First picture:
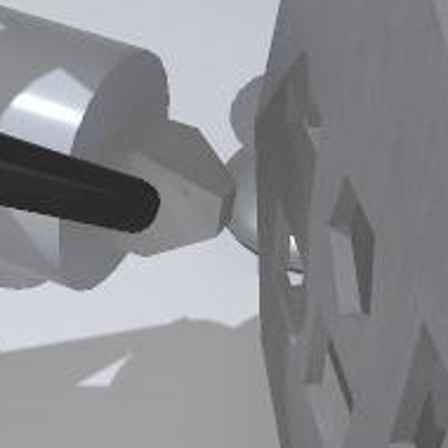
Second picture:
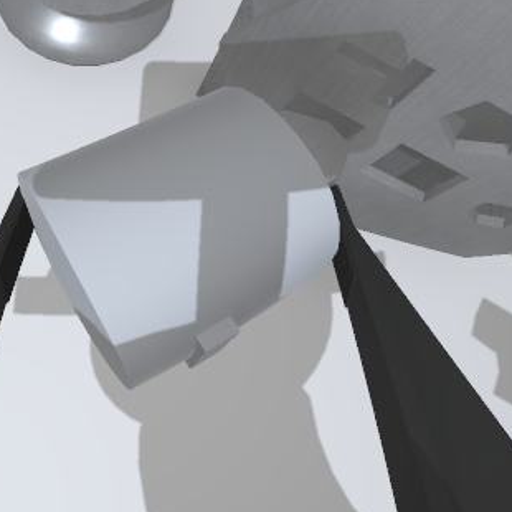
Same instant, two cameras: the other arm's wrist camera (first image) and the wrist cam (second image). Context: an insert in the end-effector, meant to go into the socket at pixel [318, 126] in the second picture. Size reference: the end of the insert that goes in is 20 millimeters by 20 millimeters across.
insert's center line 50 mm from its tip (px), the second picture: [159, 242]
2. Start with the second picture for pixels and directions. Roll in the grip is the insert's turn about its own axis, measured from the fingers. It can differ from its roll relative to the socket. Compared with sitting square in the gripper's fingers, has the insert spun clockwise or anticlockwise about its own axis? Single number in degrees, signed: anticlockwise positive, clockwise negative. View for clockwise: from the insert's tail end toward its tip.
-14
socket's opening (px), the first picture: [285, 271]
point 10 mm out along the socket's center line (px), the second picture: [306, 155]
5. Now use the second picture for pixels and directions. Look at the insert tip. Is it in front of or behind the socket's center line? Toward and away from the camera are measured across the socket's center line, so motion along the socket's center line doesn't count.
in front
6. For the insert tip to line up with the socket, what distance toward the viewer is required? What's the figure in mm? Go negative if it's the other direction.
-17.6
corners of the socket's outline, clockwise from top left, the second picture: [300, 94], [366, 128], [333, 154], [274, 123]
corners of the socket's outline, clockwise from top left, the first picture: [278, 200], [302, 267], [293, 341], [271, 274]
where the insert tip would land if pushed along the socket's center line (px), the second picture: [348, 100]
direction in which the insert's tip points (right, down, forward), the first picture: [0.93, 0.33, -0.16]
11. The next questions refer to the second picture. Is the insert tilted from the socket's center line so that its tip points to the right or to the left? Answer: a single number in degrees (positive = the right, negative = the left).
31
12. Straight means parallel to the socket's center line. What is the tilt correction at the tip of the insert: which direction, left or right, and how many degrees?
Left, 31°
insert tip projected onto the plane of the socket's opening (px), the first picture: [294, 204]
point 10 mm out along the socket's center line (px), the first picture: [239, 276]
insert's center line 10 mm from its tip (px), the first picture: [180, 194]
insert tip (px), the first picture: [227, 210]
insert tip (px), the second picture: [333, 142]
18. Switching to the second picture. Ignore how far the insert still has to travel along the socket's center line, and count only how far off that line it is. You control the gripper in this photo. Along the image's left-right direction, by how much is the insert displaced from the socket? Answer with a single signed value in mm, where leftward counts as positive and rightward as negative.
-5.5 mm
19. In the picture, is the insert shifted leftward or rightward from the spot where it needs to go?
It's shifted rightward.
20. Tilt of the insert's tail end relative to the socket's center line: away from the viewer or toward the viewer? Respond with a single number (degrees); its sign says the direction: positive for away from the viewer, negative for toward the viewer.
-13
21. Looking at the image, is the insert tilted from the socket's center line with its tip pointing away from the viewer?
yes
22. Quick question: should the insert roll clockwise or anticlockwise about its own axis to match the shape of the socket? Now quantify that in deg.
clockwise, 12°
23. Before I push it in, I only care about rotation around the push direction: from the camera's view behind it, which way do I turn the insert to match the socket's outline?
Clockwise
